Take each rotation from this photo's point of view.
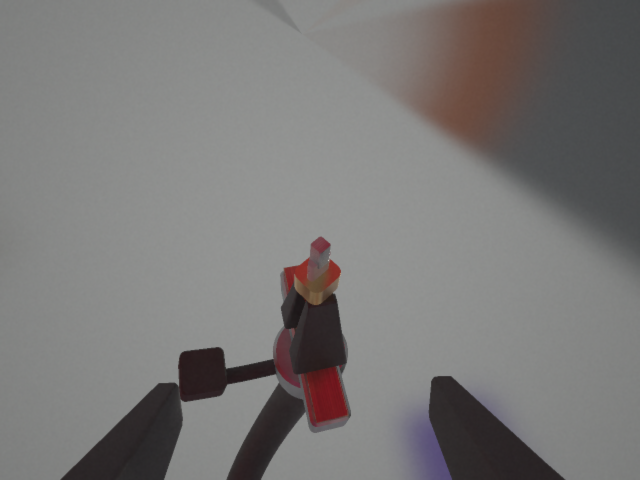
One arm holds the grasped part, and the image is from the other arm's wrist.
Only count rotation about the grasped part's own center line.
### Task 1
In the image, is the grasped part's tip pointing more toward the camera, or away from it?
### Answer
Toward
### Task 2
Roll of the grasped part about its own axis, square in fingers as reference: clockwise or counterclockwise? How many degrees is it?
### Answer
32° counterclockwise
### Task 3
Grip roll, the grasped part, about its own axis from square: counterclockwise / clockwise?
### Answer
Counterclockwise
